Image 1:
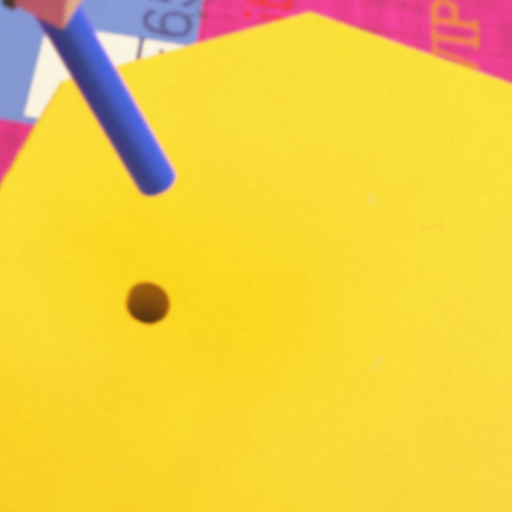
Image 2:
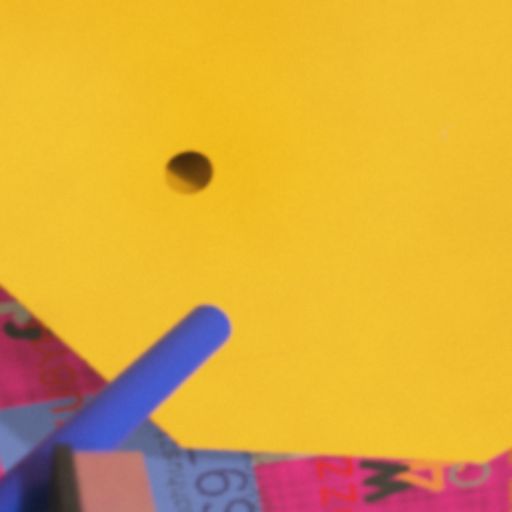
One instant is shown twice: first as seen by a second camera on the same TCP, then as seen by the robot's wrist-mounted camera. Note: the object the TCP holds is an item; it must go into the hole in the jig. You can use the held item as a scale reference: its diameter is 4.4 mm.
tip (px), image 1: x=156, y=180
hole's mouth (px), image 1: x=147, y=302
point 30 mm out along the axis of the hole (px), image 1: x=159, y=181
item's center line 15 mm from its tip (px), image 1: x=96, y=78
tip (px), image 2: x=209, y=325
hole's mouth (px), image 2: x=188, y=173
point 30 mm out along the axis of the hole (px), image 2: x=210, y=313
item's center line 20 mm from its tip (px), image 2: x=103, y=422
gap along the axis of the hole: 31 mm
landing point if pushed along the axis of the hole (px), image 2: x=187, y=178
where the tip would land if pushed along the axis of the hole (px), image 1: x=144, y=306
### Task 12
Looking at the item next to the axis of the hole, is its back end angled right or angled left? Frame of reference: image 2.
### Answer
left
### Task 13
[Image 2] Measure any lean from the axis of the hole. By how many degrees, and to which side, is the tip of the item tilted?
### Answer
29° to the right
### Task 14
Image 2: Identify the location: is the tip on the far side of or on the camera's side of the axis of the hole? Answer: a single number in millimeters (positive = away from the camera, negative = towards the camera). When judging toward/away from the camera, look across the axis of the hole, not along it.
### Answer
1
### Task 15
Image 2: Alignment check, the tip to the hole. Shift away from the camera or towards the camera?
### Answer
towards
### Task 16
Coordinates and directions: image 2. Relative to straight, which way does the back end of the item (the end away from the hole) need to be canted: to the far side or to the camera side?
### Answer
Far side
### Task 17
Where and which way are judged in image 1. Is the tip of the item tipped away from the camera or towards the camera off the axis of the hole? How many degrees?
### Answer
towards, 14 deg
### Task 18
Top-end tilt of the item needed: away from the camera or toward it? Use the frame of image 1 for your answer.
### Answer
The top end needs tilting 14° toward the camera.
